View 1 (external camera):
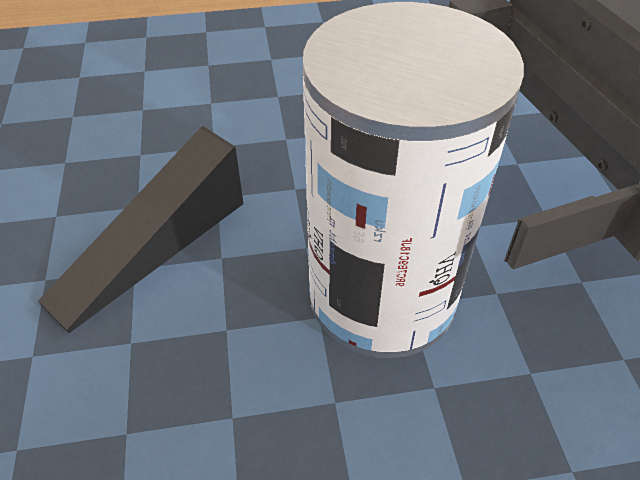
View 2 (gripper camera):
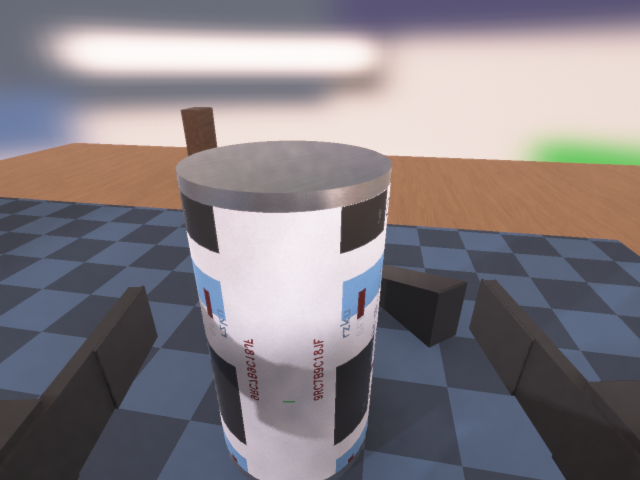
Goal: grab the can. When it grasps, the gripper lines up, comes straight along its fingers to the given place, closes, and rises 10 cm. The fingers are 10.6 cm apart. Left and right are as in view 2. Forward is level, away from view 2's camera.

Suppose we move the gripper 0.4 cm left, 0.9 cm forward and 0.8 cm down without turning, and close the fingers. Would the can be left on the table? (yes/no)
no

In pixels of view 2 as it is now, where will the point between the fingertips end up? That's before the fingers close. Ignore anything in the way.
[305, 311]

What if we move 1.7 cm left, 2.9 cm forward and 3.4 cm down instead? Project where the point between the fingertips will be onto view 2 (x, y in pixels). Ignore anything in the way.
[279, 328]

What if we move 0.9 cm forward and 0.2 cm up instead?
[316, 288]

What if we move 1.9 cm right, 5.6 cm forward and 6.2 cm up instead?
[365, 92]

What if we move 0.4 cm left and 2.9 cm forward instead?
[306, 264]

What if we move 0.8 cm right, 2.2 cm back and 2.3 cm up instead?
[349, 288]

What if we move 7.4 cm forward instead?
[316, 219]

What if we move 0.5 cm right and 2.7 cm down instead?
[330, 368]
